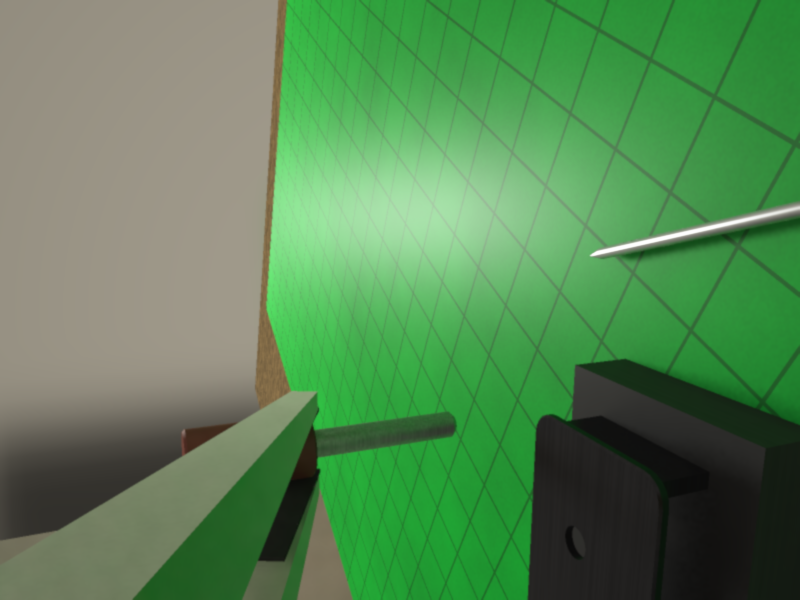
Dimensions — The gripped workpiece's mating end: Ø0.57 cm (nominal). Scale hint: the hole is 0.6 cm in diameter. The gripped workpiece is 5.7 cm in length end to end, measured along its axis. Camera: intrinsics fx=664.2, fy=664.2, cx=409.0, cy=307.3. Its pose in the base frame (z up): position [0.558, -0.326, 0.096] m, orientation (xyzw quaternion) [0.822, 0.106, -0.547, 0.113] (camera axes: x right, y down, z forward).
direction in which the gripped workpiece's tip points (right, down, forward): [0.92, -0.07, 0.38]
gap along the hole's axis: 7.1 mm
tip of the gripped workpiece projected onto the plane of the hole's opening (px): (481, 419)
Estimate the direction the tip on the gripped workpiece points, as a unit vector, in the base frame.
[0.00, 0.00, -1.00]
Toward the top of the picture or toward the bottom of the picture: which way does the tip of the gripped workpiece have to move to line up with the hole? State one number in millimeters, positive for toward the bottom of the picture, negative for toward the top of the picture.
26.8
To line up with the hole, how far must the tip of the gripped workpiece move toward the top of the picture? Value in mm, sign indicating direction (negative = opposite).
-26.8
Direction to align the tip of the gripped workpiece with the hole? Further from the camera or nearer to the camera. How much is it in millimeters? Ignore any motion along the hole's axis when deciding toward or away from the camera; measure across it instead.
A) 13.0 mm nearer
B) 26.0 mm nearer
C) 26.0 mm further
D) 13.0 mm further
B
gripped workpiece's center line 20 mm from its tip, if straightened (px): (367, 436)
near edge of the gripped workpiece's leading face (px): (456, 422)
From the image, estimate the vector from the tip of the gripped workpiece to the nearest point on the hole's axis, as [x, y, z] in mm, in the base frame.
[36.8, -6.5, 0.0]
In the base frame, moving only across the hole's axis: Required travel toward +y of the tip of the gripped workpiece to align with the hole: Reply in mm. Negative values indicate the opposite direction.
-6.5
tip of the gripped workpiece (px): (453, 423)
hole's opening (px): (574, 542)
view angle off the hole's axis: 58°
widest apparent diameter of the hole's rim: 36 px
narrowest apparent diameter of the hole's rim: 18 px
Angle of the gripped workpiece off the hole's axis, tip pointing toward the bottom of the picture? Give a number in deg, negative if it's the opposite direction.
0
